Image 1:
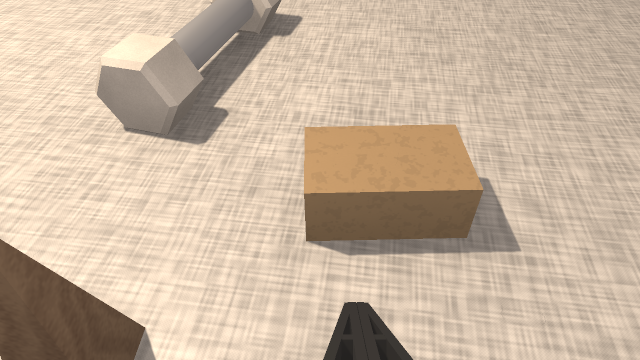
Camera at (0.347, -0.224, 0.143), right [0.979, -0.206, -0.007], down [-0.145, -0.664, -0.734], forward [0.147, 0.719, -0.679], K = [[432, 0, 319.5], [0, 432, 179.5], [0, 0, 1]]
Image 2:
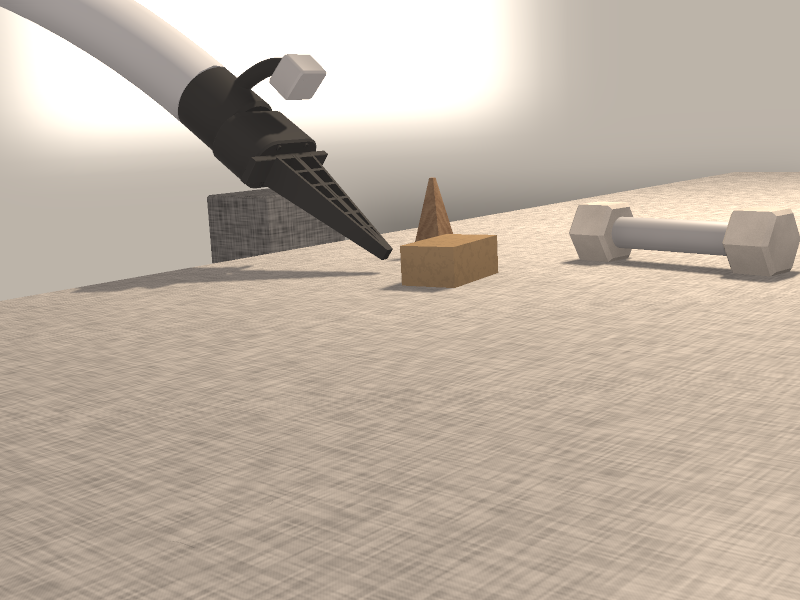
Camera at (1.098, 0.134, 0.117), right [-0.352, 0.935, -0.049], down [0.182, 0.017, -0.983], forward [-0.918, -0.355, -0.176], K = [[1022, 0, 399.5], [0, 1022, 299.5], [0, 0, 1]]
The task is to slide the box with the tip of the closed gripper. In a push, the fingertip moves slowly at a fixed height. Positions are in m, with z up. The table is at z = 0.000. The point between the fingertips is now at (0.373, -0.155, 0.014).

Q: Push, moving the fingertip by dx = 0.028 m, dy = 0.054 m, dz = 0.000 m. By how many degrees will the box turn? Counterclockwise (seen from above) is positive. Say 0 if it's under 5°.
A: 0
